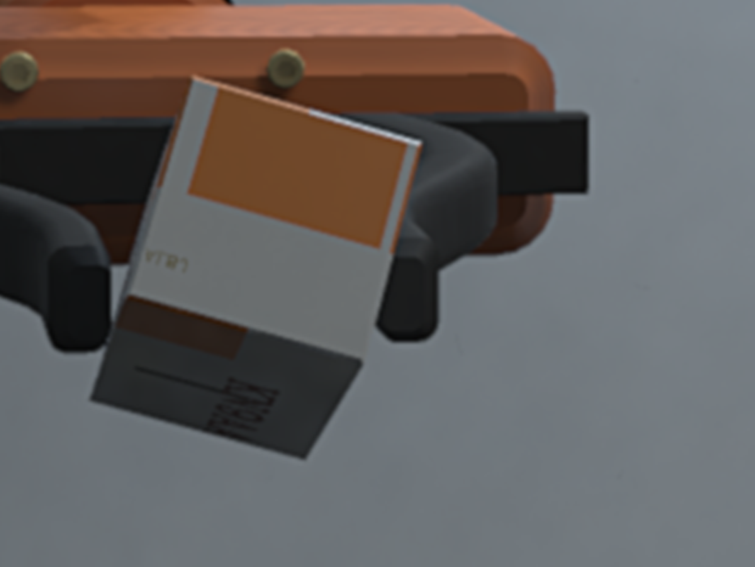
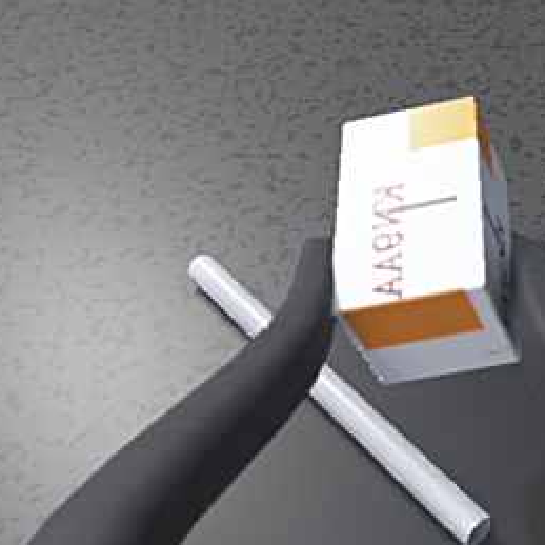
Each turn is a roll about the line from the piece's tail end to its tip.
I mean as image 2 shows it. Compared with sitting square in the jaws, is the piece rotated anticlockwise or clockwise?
anticlockwise
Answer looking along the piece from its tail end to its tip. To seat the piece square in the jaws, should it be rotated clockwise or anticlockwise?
clockwise
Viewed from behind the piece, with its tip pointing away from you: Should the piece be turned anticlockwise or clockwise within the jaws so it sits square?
clockwise
